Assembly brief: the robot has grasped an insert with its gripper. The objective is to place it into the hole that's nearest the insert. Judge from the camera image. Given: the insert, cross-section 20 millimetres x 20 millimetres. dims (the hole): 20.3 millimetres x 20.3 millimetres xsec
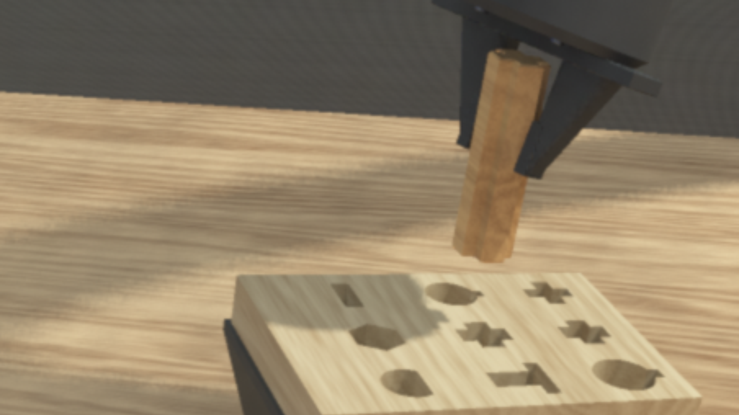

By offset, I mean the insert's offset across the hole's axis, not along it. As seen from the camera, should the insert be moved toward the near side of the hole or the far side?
near

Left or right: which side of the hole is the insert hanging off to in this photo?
left

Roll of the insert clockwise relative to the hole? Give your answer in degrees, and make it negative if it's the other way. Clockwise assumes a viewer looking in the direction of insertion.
0

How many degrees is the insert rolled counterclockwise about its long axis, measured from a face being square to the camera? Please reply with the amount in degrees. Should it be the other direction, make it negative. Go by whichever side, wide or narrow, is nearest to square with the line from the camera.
26

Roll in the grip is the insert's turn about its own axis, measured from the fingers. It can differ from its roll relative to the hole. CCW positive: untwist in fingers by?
+28°

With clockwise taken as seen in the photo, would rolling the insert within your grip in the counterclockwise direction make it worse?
No

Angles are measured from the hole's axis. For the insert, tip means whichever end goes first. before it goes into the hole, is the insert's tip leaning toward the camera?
yes

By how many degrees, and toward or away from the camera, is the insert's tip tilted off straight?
3 degrees, toward the camera.
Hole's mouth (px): [484, 334]
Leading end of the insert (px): [481, 253]
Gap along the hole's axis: 29.3 mm
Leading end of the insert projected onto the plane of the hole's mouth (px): [467, 324]
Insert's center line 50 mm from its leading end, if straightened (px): [505, 124]
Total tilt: 3°
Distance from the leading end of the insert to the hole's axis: 9.1 mm
